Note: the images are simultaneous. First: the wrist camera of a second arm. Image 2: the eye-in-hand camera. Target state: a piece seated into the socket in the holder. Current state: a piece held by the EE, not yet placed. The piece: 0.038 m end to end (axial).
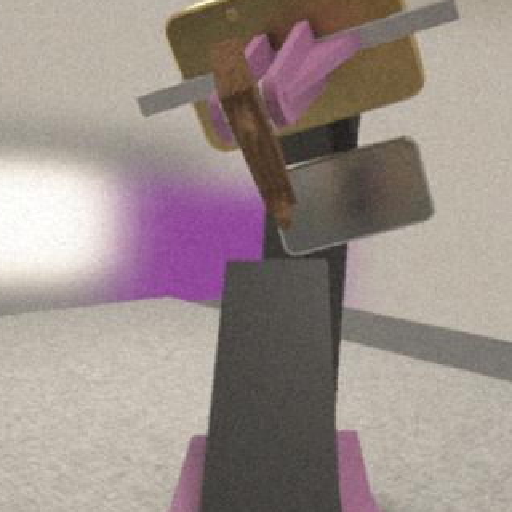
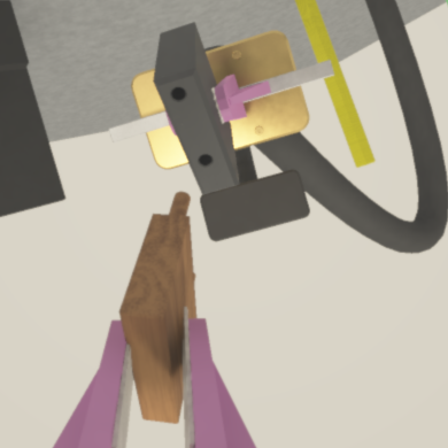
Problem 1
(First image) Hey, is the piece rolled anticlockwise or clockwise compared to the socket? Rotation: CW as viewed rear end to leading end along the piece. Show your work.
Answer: Across its leading end, its midline runs from (260, 186) to (276, 181)
Matched to the socket, that would run from (259, 185) to (276, 183)
So it's rolled about 17° clockwise
Answer: clockwise
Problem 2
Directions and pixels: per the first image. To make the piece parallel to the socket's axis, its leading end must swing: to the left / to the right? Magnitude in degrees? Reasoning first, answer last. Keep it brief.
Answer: Leading end at (268, 184)
30 mm back along its center line: (250, 116)
If it were straight, that would be at (271, 115)
The difference has a component of 20.6 px to the left
At about 3.74 px/mm, that's 20.6 / 3.74 = 5.5 mm
Its rear end leans asin(5.5 / 30) = 11° that way, so its leading end points to the right
Answer: 11° left
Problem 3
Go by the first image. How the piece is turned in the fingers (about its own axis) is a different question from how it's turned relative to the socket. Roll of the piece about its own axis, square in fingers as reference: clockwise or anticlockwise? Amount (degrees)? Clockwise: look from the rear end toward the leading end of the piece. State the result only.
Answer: 5° anticlockwise
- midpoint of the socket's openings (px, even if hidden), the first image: (273, 372)
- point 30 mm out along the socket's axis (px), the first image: (276, 254)
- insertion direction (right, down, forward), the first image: [0.07, 0.63, -0.77]
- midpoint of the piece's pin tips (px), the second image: (186, 237)
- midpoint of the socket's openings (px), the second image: (192, 128)
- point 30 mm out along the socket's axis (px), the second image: (193, 179)
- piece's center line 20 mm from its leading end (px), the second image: (170, 300)
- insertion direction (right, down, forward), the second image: [-0.05, -0.54, 0.84]
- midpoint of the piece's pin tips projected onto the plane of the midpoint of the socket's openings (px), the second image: (187, 133)
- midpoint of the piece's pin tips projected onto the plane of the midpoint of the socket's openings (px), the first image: (259, 369)
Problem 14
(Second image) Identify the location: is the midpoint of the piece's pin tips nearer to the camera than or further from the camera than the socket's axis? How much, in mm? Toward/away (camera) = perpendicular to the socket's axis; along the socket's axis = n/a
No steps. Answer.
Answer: 1.8 mm further
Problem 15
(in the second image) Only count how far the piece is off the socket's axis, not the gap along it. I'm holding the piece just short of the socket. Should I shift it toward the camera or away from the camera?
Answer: I should shift it toward the camera.
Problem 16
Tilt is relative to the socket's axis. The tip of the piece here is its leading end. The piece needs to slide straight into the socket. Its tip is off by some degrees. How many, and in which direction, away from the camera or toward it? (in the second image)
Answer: 3 degrees, toward the camera.
